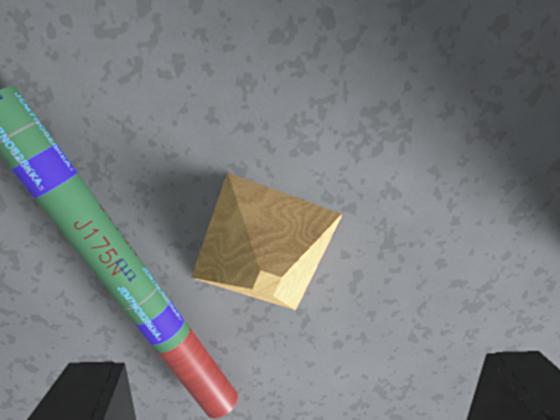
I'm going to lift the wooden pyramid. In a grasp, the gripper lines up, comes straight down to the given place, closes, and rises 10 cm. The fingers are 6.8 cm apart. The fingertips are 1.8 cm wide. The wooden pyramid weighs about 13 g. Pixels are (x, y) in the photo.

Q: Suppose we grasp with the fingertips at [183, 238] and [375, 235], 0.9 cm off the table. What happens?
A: It slips out of the fingers as they lift.
